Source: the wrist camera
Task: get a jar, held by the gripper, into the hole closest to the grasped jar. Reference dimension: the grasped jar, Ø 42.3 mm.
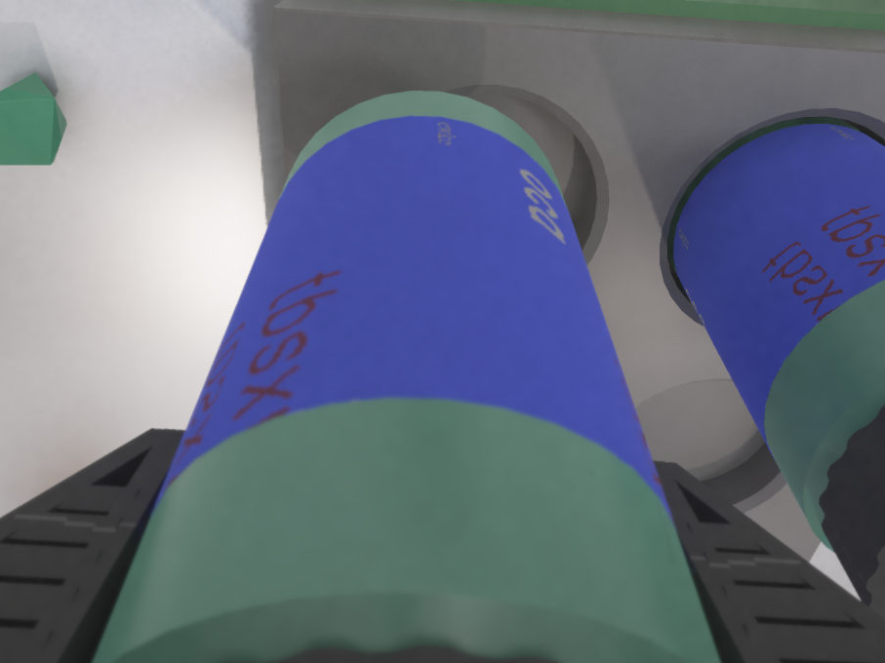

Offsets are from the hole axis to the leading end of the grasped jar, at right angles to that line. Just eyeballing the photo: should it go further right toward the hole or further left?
It should go further right.
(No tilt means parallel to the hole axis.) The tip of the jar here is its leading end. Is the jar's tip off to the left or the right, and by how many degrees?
The left, 2°
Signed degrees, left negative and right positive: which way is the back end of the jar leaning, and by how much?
+2°
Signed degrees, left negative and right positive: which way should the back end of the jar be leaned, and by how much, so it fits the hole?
-2°
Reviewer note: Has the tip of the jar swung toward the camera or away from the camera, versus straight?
The tip has swung 3° toward the camera.
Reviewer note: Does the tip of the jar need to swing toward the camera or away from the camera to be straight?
The tip needs to swing 3° away from the camera.
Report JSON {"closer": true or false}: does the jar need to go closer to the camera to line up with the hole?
{"closer": false}
